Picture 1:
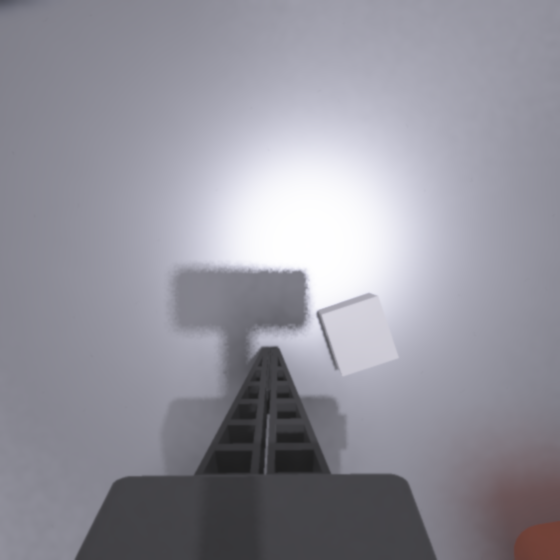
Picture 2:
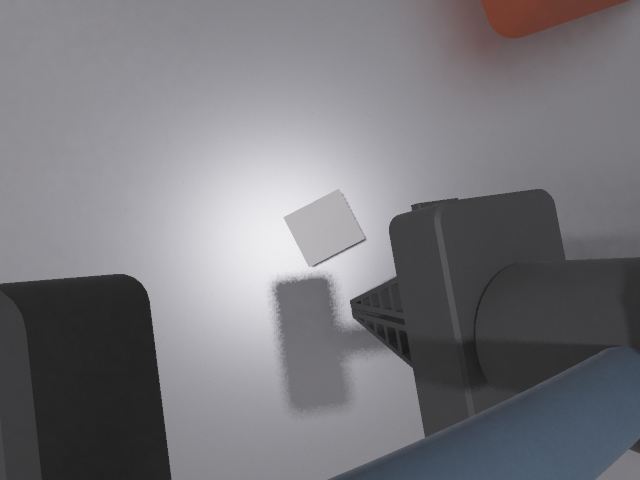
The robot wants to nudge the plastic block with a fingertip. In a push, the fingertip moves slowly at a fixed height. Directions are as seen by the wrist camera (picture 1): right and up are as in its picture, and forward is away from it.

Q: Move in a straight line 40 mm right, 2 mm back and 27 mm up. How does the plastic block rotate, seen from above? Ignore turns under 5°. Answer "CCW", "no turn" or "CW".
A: CW

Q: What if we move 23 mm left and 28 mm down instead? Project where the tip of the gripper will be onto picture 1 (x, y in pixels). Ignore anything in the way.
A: (234, 405)
